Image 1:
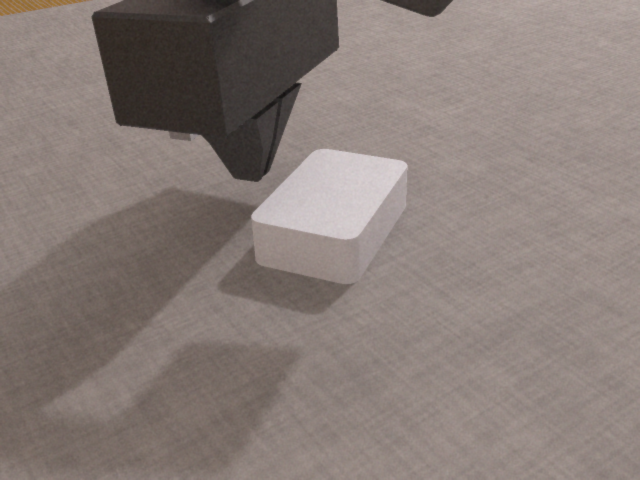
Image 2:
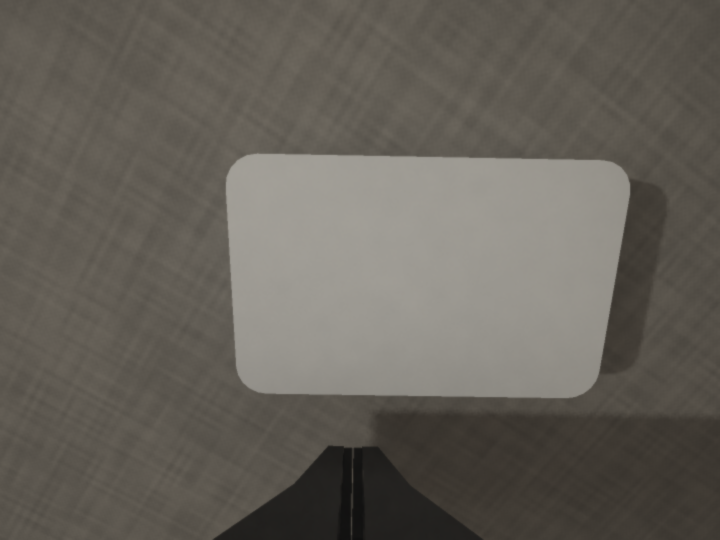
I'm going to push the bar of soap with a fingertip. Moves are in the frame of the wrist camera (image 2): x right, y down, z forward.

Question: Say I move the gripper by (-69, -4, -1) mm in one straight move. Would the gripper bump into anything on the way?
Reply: No.
